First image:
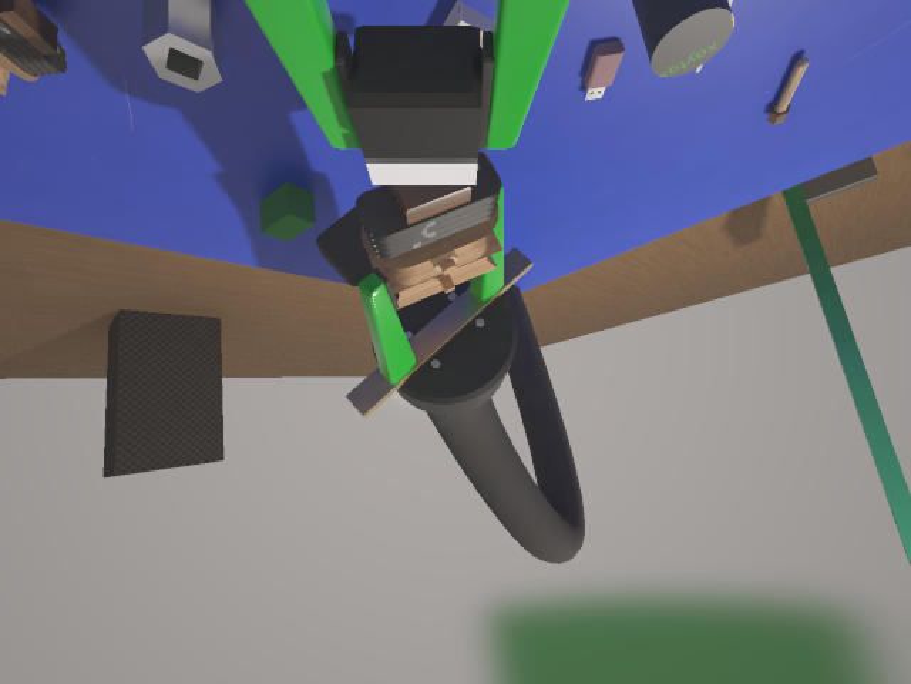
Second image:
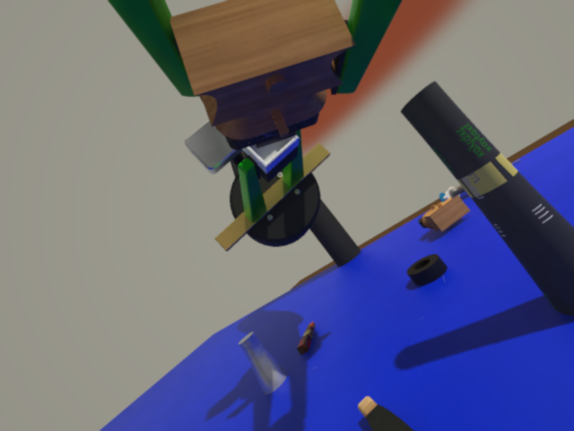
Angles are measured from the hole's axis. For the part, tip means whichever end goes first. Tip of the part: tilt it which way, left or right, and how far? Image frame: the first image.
2° to the left
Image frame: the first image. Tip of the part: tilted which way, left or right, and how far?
2° to the right
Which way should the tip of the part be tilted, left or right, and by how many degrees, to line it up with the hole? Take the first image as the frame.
Left, 2 degrees
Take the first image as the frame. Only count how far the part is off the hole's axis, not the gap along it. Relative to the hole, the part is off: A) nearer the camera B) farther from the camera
B
